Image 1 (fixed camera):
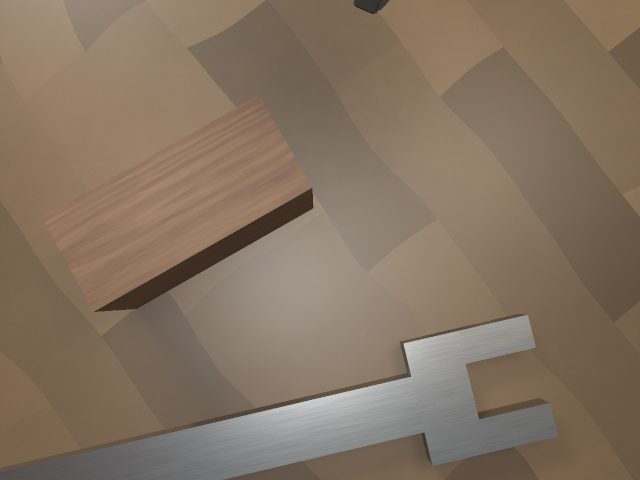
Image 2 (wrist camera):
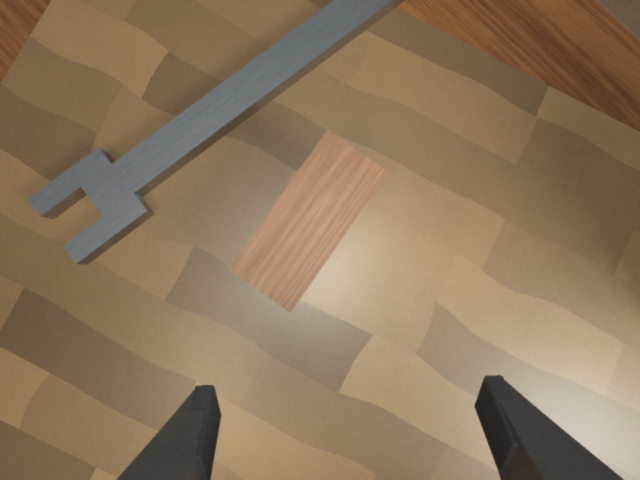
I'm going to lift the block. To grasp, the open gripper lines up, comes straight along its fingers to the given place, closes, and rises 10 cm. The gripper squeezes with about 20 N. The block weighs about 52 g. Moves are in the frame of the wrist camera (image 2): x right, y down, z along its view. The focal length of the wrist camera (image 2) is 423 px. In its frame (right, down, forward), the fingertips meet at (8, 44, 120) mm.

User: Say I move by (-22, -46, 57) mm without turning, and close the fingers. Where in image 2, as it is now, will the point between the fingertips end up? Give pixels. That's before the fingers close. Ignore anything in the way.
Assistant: (286, 235)

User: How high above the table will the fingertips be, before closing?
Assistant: 30 mm

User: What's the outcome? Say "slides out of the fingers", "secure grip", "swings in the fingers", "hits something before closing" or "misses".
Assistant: secure grip
